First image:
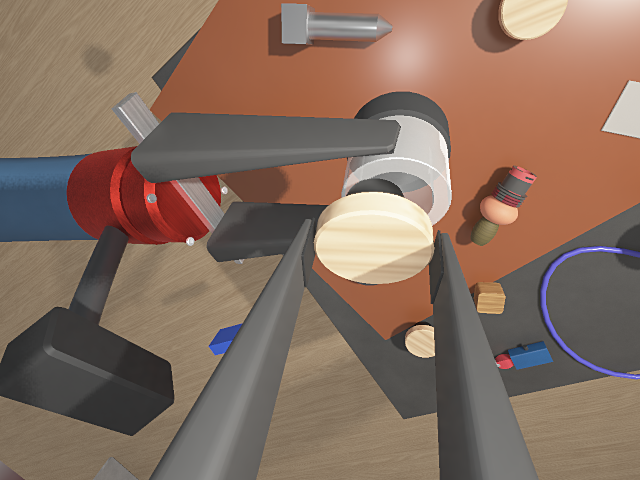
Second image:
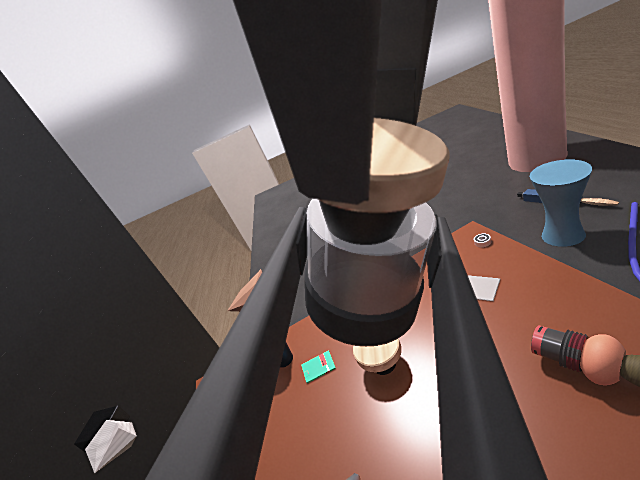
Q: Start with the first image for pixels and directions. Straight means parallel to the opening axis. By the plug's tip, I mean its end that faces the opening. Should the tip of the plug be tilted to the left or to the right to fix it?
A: The tip should be tilted to the right.
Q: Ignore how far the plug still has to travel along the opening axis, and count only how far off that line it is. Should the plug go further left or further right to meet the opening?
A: right
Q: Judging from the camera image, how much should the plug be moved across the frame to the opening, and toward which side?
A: 8 mm toward the right
